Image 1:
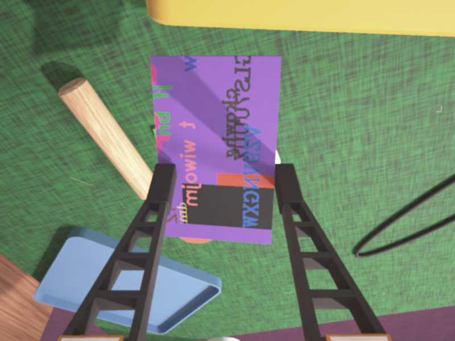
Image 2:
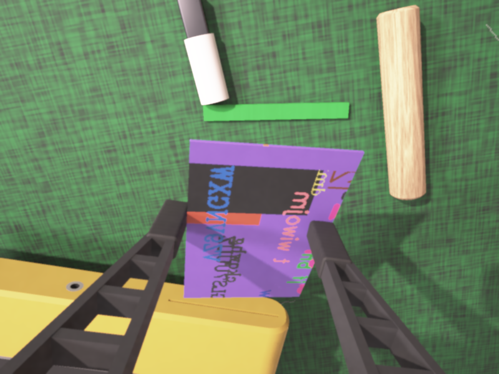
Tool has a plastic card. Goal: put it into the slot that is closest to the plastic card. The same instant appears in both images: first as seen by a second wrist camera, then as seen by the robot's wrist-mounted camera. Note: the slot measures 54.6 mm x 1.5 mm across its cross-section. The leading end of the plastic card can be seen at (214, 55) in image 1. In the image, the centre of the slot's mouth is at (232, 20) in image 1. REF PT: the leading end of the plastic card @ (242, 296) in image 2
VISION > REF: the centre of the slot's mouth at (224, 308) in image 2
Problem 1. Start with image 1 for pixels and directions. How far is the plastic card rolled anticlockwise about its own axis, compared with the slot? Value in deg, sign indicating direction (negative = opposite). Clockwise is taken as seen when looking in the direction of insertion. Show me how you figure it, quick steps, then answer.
Across its leading end, its midline runs from (153, 55) to (277, 55)
Matched to the slot, that would run from (150, 55) to (277, 55)
So it's rolled about 8° anticlockwise
Answer: +8
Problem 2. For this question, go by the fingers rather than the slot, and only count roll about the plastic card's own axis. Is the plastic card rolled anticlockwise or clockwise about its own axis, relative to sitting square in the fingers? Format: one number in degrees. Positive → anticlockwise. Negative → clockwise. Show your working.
Across its leading end, its midline runs from (153, 55) to (277, 55)
Square in the fingers, that would run from (150, 55) to (277, 55)
So it's rolled about 8° anticlockwise
Answer: +8
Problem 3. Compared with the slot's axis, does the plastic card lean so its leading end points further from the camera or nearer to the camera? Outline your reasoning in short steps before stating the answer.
Leading end at (214, 55)
50 mm back along its center line: (215, 171)
If it were straight, that would be at (213, 153)
The difference has a component of 23.3 px nearer to the camera
At about 1.3 px/mm, that's 23.3 / 1.3 = 17.9 mm
Its rear end leans asin(17.9 / 50) = 21° that way, so its leading end points further from the camera
Answer: Further
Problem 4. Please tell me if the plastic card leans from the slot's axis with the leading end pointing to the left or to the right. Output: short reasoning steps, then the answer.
Leading end at (214, 55)
50 mm back along its center line: (215, 171)
If it were straight, that would be at (213, 153)
The difference has a component of 3.4 px to the right
At about 2.07 px/mm, that's 3.4 / 2.07 = 1.6 mm
Its rear end leans asin(1.6 / 50) = 2° that way, so its leading end points to the left
Answer: Left
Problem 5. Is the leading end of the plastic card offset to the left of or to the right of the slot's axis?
Left
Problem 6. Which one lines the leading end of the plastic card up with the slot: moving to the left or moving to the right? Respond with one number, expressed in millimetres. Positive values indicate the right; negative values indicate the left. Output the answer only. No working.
+7.0
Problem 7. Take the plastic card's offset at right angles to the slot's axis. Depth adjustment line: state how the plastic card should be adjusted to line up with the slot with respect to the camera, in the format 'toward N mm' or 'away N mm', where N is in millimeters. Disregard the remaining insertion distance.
away 5.1 mm
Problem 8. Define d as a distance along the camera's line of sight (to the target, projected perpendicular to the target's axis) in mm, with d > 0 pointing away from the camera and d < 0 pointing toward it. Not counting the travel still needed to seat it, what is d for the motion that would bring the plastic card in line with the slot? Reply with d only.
5.1
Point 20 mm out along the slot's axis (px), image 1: (230, 69)
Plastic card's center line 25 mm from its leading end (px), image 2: (250, 265)
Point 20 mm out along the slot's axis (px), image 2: (231, 274)
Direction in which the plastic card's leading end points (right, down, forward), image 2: [-0.15, 0.74, 0.66]
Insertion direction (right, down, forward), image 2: [-0.19, 0.92, 0.35]
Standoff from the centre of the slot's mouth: 12.2 mm
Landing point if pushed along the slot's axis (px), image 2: (238, 317)
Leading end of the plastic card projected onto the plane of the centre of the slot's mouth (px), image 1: (214, 23)
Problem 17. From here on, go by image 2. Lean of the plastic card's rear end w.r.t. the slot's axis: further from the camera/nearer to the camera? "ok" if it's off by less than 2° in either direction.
Nearer
